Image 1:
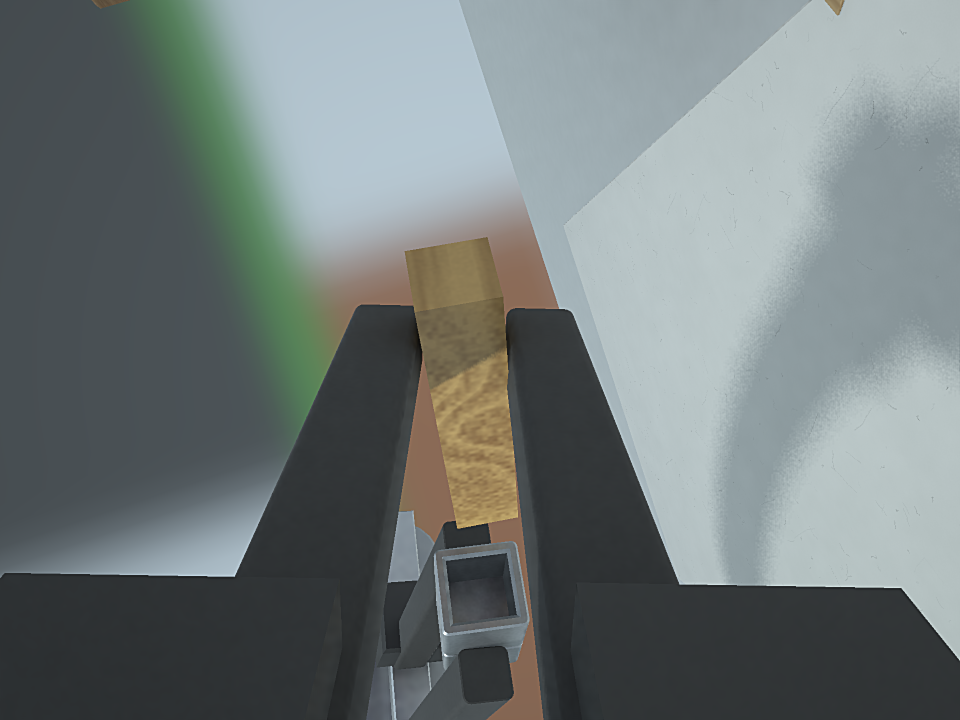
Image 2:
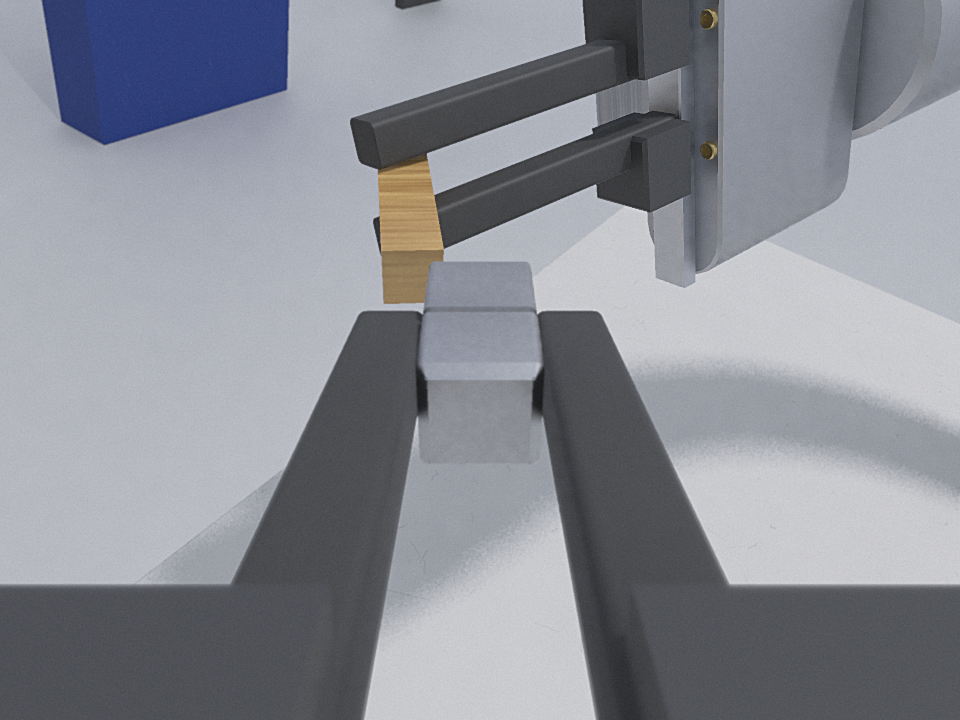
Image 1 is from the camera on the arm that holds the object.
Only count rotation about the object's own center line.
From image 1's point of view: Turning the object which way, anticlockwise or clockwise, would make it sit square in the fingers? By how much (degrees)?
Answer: Clockwise, 10 deg
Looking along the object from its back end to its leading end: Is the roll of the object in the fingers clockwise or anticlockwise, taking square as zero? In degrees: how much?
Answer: Anticlockwise, 10 deg
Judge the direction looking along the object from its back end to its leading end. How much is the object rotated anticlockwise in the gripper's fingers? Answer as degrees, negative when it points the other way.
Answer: 10
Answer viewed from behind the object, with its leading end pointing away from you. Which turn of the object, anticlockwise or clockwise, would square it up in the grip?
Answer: Clockwise
